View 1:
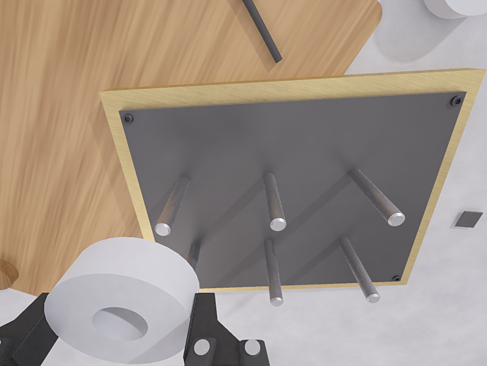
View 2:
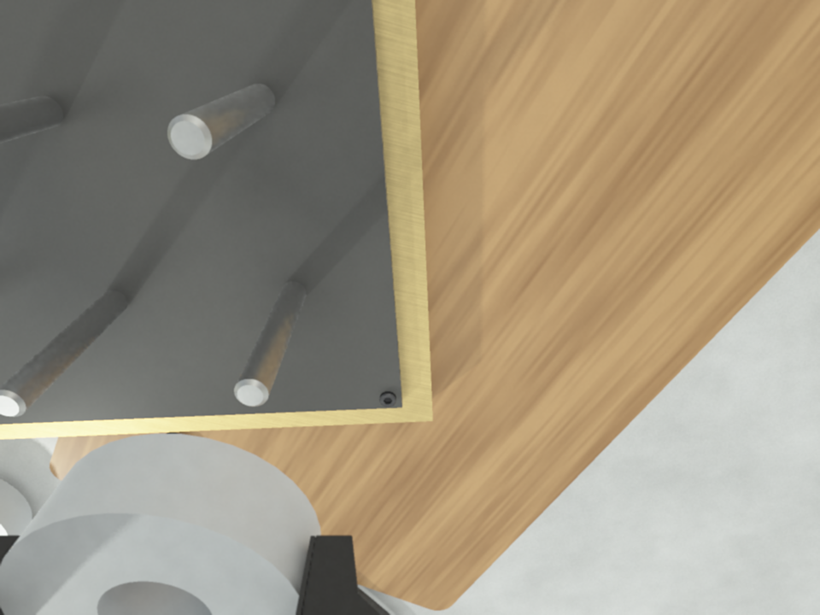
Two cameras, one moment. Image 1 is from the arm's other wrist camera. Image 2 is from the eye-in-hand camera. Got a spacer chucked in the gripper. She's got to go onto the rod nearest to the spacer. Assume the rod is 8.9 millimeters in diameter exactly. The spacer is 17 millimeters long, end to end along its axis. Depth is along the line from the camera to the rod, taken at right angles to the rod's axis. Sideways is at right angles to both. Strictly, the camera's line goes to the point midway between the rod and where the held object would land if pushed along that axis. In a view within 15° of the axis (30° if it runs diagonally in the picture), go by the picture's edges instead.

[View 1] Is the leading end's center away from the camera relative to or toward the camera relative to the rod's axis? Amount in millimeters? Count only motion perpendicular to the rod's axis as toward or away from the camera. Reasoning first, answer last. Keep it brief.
View 1: leading end at x=138, y=284, rod at x=162, y=230
View 2: leading end at x=192, y=530, rod at x=250, y=395
Let g be the gap along the axis, d the offset away from view 1's camera, and s the offset to the right in view 1
s ≈ 0.0 mm
In view 1 it looks 23.5 mm out along the axis: 0.66 g + 0.75 d = 23.5
In view 2 it looks 28.2 mm out along the axis: 0.65 g - 0.76 d - 0.01 s = 28.2
Solving: g = 39.4 mm, d = -3.4 mm
Answer: toward, 3.4 mm
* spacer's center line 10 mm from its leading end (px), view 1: x=128, y=306
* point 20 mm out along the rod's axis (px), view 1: x=150, y=256
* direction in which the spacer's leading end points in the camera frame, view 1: [0.00, -0.47, 0.88]
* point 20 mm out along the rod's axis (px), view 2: x=227, y=449
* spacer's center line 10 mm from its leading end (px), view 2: x=173, y=577
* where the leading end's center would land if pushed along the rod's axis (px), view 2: x=246, y=405
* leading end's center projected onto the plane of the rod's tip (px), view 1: x=164, y=226

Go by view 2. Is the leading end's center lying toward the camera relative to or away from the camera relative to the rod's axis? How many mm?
away, 3.5 mm
